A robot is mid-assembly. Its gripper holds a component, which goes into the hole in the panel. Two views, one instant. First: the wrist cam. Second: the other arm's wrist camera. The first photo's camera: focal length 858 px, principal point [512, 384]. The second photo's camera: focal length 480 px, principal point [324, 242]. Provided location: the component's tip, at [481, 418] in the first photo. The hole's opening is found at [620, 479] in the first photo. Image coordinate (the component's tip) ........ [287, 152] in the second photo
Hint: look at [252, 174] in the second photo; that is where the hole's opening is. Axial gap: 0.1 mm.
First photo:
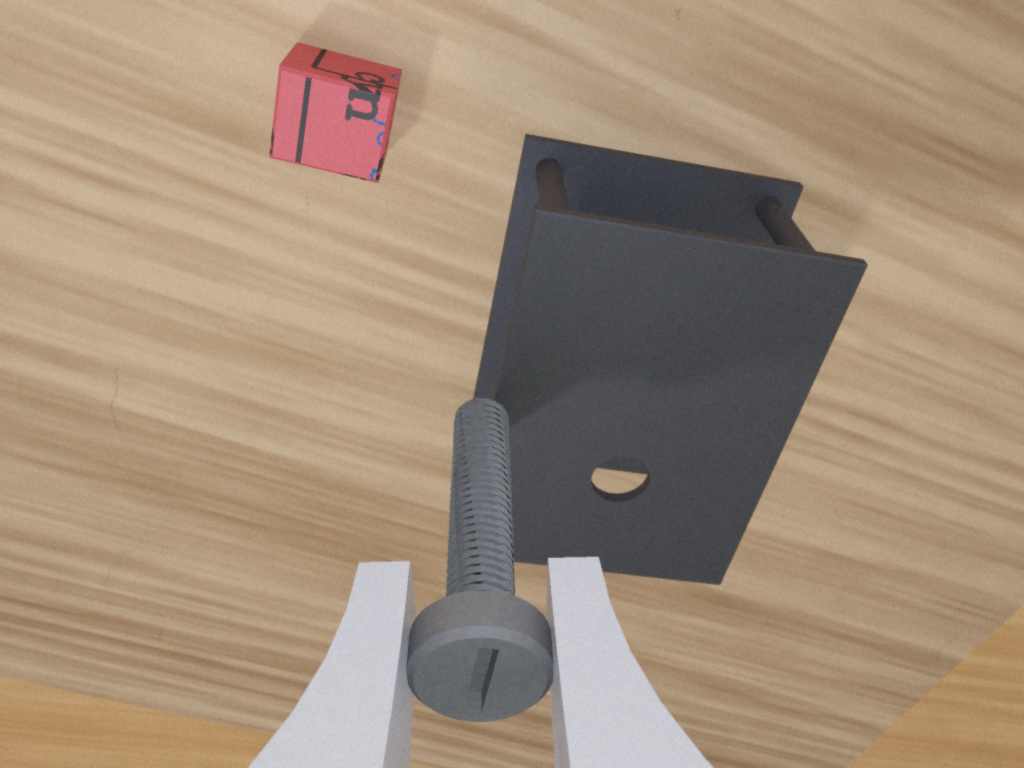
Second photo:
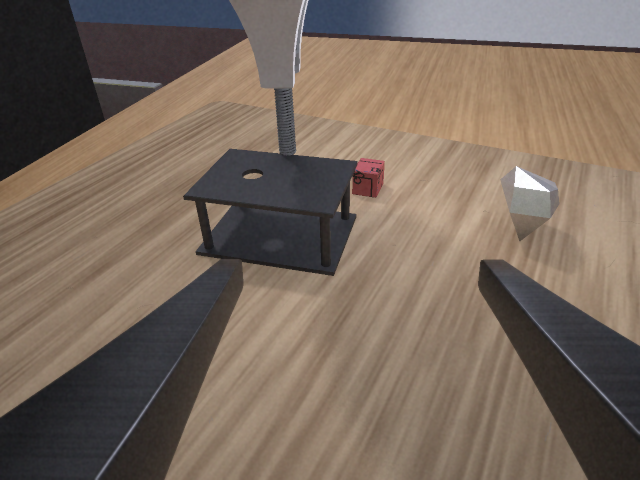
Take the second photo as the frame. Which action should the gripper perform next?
Shift the component 20.3 mm to the left and 22.8 mm nearer to the camera. Then slide it straight in.
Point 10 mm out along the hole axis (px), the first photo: [628, 515]
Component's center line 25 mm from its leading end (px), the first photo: [480, 513]
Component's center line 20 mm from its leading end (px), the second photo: [285, 118]
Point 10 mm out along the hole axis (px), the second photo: [250, 156]
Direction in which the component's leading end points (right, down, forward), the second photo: [0.02, 0.81, 0.59]
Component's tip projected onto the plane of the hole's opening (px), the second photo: [287, 152]
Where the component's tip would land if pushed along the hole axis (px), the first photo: [481, 418]

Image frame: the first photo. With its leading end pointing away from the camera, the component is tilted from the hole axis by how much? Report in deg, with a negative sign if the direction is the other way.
0
